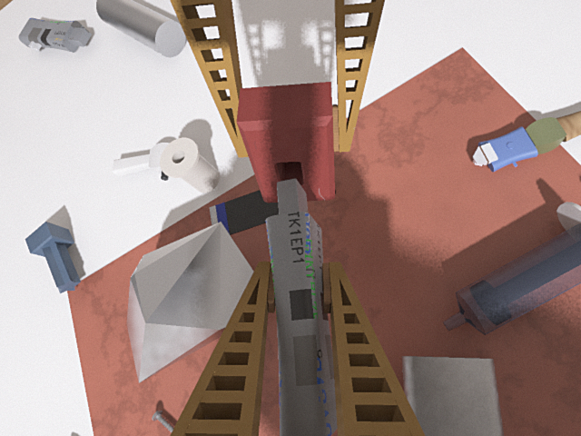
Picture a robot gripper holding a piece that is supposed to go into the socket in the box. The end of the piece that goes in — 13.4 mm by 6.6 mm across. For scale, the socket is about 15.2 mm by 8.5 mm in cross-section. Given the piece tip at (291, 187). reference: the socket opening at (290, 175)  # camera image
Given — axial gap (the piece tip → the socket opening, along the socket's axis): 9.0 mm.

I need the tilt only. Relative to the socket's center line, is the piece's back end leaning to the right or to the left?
right
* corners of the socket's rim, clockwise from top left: (275, 163), (300, 162), (304, 186), (282, 188)
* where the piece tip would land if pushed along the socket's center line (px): (292, 165)
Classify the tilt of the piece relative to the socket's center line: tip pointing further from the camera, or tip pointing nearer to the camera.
nearer
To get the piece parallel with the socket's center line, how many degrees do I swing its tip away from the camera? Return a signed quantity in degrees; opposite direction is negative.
+9.3
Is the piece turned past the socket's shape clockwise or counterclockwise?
counterclockwise
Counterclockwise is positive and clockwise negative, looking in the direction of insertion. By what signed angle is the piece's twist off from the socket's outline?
+10.0°
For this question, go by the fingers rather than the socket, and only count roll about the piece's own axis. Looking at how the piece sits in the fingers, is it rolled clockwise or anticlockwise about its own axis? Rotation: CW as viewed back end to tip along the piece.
anticlockwise
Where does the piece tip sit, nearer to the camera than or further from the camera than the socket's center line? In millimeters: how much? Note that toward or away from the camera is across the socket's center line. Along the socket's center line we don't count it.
nearer, 6.3 mm
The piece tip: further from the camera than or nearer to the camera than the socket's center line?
nearer
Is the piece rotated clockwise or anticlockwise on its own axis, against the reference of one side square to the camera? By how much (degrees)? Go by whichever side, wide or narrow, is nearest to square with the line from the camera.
anticlockwise, 14.2°
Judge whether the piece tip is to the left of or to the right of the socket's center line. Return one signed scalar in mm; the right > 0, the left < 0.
+0.4
